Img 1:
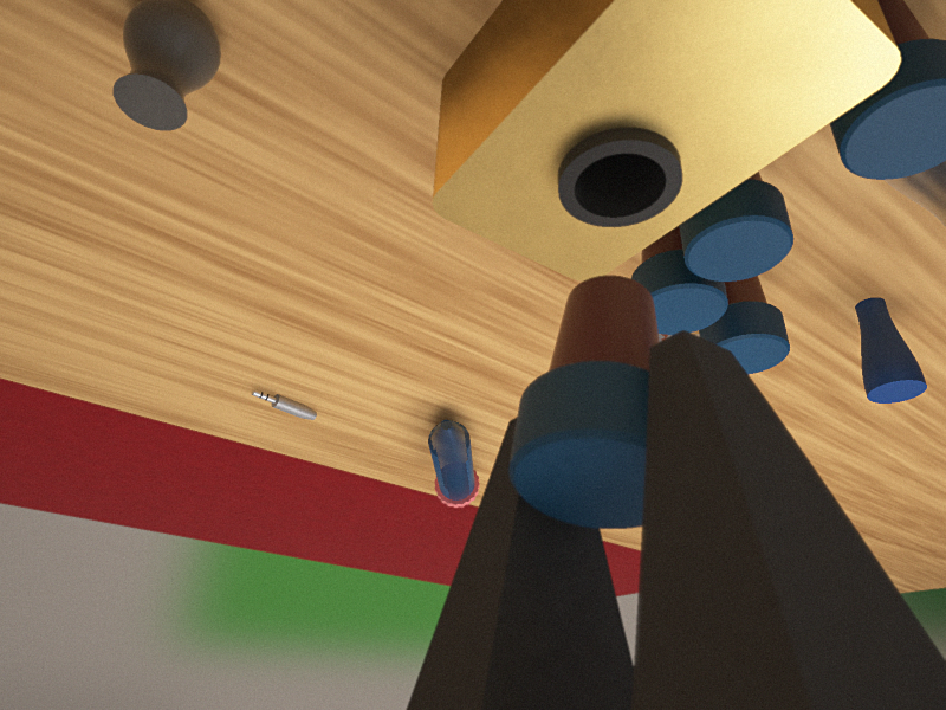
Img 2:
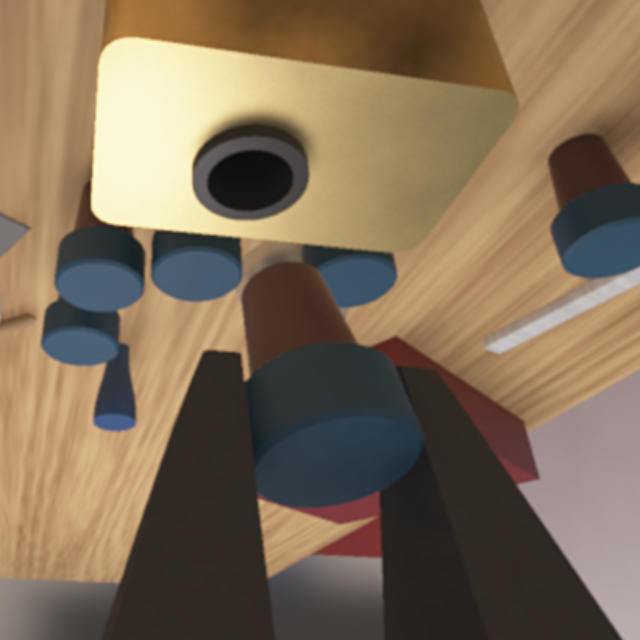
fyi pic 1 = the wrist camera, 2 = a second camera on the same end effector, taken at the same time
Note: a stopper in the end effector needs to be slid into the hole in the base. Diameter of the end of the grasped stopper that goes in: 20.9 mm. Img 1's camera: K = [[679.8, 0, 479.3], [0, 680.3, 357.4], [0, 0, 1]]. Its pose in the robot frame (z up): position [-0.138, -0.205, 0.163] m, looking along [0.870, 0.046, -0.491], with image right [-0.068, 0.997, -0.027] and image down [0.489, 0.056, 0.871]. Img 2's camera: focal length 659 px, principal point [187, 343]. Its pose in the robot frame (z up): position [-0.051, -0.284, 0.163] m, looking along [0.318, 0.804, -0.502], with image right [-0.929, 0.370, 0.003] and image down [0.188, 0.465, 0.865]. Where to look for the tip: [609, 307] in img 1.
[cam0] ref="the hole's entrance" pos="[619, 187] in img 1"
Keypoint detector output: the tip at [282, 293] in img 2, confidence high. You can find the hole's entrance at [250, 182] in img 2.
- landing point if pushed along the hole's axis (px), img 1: [598, 163]
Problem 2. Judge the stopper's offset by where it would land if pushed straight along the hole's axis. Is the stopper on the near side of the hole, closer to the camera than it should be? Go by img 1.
Yes
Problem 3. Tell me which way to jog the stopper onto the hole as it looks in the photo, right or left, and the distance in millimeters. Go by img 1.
Right, 4.4 millimeters
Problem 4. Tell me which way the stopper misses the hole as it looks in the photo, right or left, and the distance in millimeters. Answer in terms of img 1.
Left, 4.4 millimeters
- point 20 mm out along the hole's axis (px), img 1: [626, 254]
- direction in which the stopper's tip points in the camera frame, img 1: [0.17, -0.75, 0.64]
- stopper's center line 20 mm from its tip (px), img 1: [605, 385]
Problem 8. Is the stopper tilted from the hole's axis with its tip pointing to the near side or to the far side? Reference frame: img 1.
far side
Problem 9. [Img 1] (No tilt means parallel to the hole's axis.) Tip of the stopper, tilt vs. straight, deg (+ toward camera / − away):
-13°
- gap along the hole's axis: 39.0 mm
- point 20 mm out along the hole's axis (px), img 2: [254, 246]
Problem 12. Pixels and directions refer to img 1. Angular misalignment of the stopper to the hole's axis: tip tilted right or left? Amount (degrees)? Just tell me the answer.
right, 5°
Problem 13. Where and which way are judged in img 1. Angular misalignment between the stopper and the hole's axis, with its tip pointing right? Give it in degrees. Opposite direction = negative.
5
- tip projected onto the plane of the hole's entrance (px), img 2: [270, 155]
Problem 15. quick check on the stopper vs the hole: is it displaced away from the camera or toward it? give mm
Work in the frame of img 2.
toward the camera, 8.0 mm
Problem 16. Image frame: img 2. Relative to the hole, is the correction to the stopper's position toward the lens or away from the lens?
Away from the lens
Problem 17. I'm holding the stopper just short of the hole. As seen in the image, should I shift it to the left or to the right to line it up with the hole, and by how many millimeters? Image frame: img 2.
To the left, 5.2 mm
